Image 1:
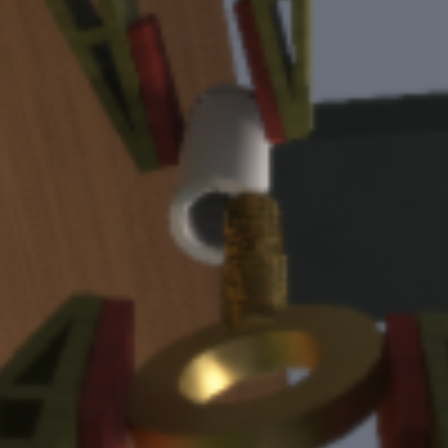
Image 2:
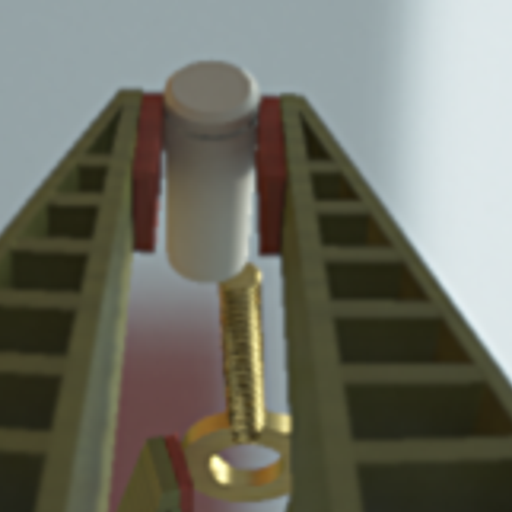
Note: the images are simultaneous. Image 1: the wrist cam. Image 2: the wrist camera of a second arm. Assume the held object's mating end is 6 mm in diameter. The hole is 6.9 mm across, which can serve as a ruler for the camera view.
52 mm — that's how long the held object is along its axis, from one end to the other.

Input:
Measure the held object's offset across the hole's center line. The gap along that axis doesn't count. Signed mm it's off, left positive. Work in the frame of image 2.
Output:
-4 mm

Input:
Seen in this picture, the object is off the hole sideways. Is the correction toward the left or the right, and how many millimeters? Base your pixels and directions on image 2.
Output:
Toward the left, 4 mm

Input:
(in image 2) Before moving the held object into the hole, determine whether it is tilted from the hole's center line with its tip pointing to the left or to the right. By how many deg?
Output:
left, 4°

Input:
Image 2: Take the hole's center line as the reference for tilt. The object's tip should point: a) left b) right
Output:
b

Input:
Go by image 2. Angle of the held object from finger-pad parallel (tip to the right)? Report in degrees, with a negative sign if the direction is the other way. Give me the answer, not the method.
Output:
-2

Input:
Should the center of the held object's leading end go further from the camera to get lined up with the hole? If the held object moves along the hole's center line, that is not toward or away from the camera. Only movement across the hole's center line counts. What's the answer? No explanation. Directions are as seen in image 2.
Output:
yes

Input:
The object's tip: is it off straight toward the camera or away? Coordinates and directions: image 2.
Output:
Away, by 7°.

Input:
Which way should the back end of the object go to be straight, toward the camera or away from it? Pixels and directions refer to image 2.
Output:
Away from the camera, by 7°.
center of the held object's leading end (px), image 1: (252, 215)
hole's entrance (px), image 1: (217, 221)
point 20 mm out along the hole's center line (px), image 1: (206, 317)
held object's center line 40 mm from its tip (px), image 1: (256, 380)
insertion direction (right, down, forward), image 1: [0.02, -0.50, 0.87]
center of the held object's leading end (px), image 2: (239, 274)
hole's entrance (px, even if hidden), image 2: (206, 251)
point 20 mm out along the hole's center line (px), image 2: (204, 340)
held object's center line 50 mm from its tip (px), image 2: (248, 488)
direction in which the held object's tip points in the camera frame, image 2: [-0.04, -0.84, -0.55]
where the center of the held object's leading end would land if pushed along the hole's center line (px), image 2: (240, 260)
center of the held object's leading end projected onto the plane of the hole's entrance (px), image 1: (253, 202)

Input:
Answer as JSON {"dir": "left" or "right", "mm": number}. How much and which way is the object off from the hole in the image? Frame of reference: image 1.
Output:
{"dir": "right", "mm": 4}

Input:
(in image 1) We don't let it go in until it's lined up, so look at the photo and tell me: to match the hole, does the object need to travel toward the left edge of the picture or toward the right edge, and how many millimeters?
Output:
Toward the left edge, 4 mm

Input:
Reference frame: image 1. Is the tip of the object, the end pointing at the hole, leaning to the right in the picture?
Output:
No

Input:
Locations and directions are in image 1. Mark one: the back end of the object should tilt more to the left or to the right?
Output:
left
